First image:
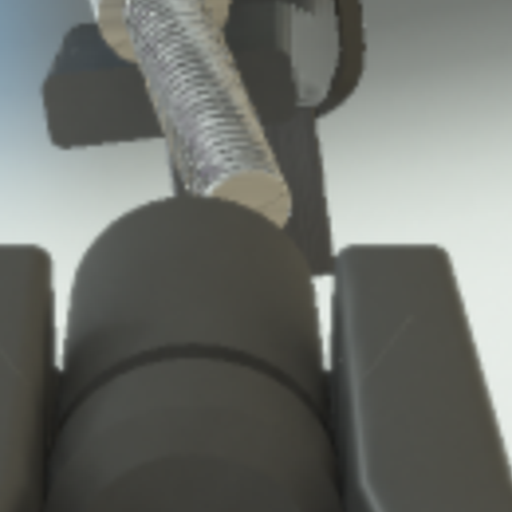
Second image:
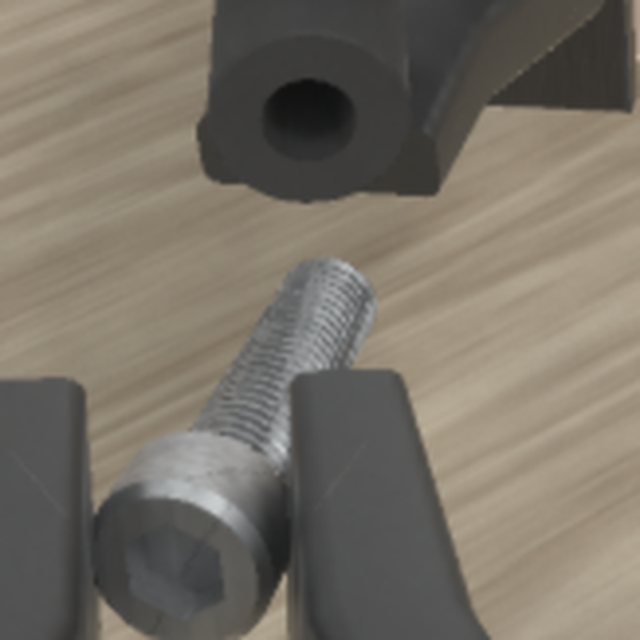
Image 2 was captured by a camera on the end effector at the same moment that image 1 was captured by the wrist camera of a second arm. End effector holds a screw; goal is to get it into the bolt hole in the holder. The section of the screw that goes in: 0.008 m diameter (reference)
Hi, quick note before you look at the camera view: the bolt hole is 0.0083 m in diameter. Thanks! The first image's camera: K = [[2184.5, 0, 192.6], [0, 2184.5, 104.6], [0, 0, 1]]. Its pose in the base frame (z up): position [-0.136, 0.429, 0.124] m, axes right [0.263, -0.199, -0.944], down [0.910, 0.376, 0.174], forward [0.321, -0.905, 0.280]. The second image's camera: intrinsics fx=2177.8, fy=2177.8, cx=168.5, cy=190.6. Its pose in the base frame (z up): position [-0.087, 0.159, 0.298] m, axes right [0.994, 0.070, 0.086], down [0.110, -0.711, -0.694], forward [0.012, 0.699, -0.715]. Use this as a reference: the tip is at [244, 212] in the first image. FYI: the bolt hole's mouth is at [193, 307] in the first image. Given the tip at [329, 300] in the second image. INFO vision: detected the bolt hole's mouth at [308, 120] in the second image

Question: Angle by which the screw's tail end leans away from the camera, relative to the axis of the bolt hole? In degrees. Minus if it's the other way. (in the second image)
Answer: -11
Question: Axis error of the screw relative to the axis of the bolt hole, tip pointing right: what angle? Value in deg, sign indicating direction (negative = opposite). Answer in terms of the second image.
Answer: 14
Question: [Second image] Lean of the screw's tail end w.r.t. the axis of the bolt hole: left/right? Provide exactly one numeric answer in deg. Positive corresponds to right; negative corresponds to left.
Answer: -14
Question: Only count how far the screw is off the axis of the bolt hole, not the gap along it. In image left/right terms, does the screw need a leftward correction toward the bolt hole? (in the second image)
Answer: Yes
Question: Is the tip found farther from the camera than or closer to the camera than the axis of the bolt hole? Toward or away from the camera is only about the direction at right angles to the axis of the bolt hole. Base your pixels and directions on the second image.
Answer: Farther
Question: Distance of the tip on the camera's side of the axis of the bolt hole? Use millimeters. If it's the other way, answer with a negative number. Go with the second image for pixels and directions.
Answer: -4.0
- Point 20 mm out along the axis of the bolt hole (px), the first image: [193, 202]
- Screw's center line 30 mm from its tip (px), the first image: [170, 24]
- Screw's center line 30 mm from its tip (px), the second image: [220, 492]
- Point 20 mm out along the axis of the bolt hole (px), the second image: [309, 256]
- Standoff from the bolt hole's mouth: 20.5 mm
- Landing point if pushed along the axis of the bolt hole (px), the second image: [327, 159]
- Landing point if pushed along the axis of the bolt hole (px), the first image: [251, 321]
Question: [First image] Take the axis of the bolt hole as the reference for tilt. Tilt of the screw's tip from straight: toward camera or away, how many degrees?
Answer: Away, 14°
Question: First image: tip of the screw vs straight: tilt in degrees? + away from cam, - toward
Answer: +14°
